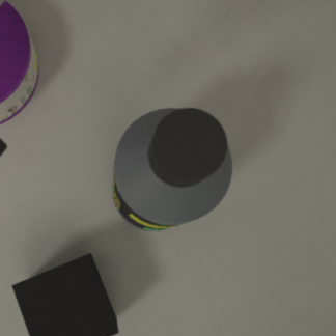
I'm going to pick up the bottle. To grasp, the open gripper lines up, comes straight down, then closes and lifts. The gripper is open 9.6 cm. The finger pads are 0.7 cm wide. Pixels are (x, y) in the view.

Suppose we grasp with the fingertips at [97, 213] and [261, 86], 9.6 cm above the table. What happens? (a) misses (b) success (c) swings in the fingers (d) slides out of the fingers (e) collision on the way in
b
